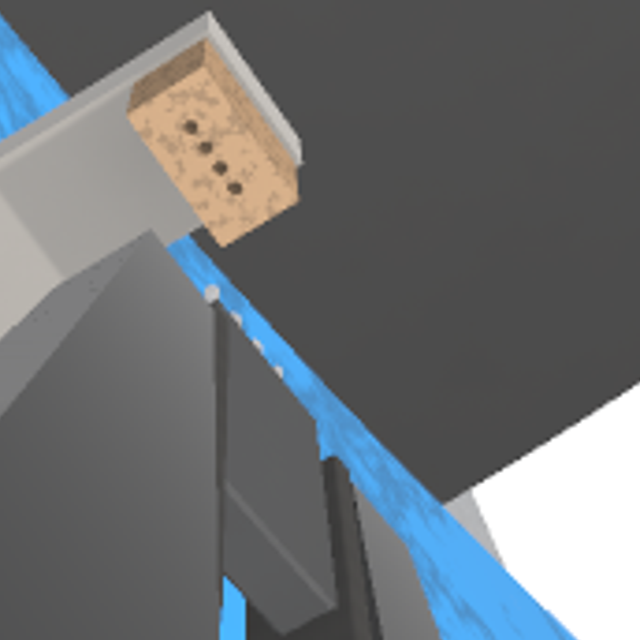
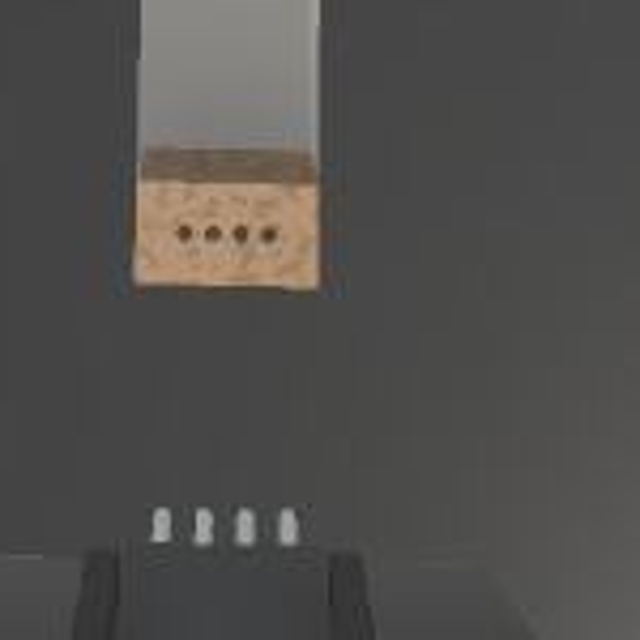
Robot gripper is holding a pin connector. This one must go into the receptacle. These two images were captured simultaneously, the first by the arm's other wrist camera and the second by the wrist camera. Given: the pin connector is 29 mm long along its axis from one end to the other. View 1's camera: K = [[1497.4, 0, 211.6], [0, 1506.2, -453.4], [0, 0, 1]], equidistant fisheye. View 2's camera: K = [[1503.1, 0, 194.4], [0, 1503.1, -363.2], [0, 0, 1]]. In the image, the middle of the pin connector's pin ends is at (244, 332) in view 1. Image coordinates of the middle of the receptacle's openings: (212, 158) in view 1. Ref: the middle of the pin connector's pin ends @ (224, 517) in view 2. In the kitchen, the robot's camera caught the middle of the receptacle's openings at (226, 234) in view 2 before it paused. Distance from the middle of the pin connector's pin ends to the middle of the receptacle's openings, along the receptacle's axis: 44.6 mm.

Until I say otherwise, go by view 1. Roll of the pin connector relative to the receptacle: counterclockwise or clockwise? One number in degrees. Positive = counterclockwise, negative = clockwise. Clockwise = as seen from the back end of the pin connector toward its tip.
+1

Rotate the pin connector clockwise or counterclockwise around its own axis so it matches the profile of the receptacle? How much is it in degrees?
Clockwise, 1°

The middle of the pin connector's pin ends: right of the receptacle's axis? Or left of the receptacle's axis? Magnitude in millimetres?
Right, 3 mm

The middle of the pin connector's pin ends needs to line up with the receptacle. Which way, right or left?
Left

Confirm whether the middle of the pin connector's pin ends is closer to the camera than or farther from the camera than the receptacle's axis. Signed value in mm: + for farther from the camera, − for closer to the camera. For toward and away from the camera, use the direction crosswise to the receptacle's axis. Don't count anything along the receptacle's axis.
-2

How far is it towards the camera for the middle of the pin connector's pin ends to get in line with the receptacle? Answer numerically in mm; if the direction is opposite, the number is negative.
-2
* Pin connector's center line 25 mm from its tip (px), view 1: (247, 520)
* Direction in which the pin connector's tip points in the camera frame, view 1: [0.01, 0.09, 1.00]
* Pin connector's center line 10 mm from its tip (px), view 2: (224, 609)
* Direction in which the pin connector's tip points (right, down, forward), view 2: [0.02, 0.08, 1.00]
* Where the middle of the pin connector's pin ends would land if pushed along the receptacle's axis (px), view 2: (225, 272)
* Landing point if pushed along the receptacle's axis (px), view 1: (242, 141)

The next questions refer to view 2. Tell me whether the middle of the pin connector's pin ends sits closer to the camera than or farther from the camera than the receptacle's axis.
Farther
